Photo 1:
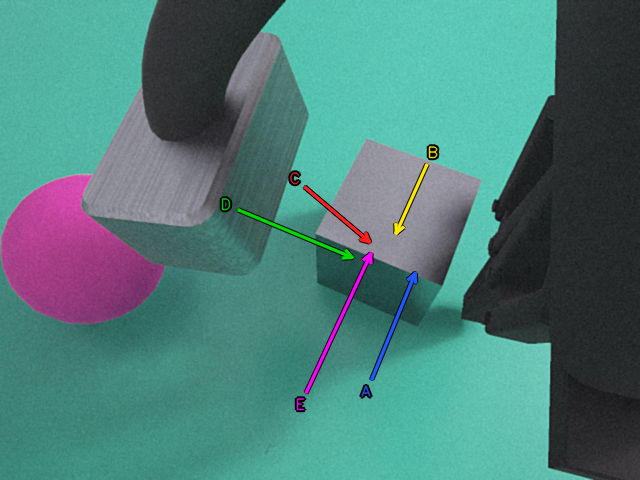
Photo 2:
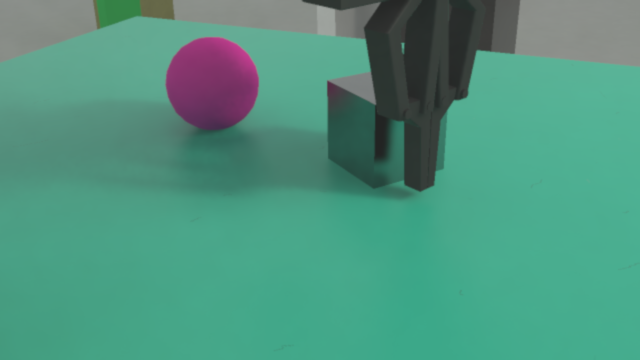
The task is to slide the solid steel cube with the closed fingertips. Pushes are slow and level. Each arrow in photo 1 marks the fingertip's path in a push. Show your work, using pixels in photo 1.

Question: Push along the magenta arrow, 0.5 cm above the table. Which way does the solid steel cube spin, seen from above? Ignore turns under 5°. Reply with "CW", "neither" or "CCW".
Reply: Center of mass: (392, 235)
Path: (306, 392) to (370, 254)
Looking along the push, its line passes 0.7 cm left of the center of mass.
Pushing on the left turns it clockwise.
Answer: CW
